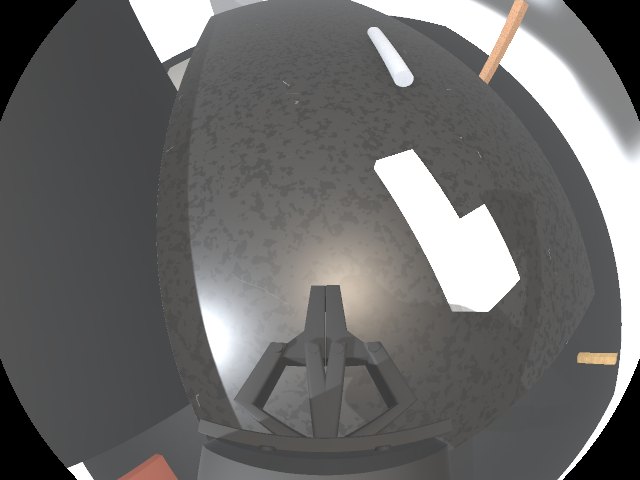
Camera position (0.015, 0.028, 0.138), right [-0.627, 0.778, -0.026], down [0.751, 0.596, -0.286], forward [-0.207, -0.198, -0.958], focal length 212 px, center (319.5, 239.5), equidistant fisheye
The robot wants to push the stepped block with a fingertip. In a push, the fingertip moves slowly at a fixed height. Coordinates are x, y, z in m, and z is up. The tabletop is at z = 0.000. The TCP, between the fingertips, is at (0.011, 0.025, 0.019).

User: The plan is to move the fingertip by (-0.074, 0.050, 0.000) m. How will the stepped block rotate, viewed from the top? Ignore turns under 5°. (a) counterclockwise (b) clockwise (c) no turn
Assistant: c

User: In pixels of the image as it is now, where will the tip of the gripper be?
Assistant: (452, 244)

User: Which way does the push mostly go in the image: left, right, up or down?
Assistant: right

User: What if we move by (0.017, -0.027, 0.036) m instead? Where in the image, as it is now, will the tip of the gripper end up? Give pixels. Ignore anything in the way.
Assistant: (248, 278)

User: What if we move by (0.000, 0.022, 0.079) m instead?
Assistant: (413, 339)

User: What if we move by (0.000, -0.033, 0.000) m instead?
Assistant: (280, 255)

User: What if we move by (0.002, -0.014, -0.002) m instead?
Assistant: (304, 278)

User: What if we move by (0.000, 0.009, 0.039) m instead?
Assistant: (343, 300)
